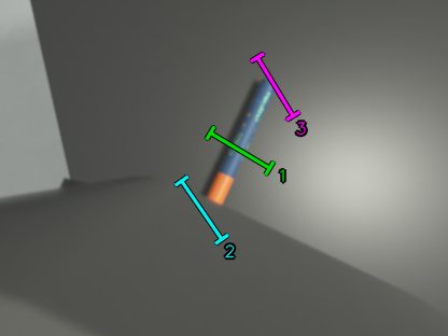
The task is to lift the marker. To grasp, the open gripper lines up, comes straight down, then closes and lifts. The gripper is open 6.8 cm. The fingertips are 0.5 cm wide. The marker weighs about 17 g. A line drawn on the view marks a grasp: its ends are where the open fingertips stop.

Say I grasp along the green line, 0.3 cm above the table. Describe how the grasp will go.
It's held firmly, and lifts cleanly.
